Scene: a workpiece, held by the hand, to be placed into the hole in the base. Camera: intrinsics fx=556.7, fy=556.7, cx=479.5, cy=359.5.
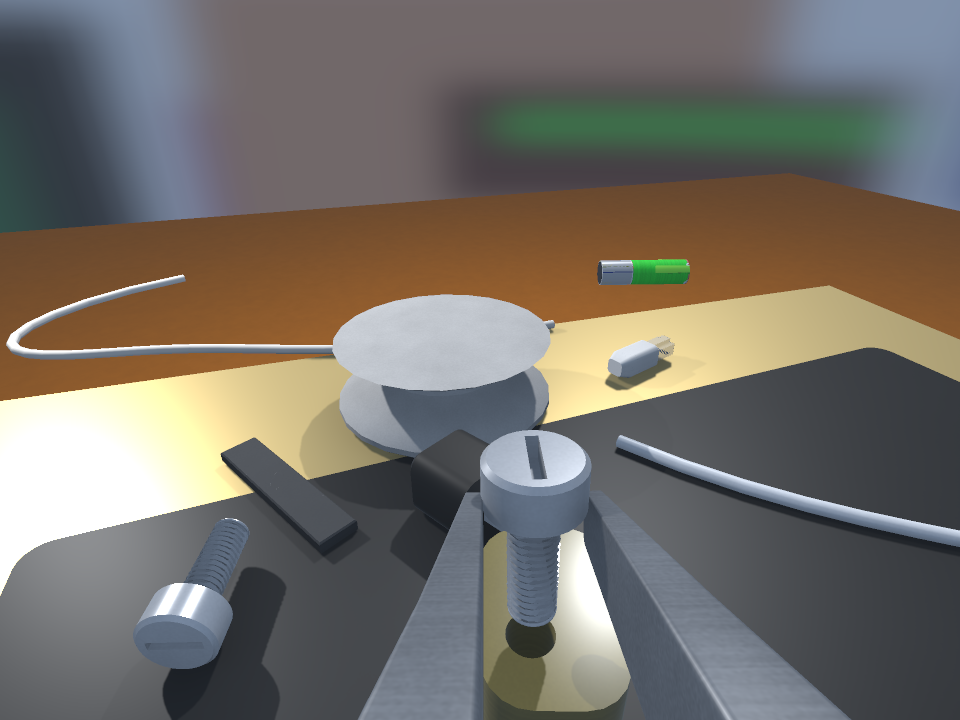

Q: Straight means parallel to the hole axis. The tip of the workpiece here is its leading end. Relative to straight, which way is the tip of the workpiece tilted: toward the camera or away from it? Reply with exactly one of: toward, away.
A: toward
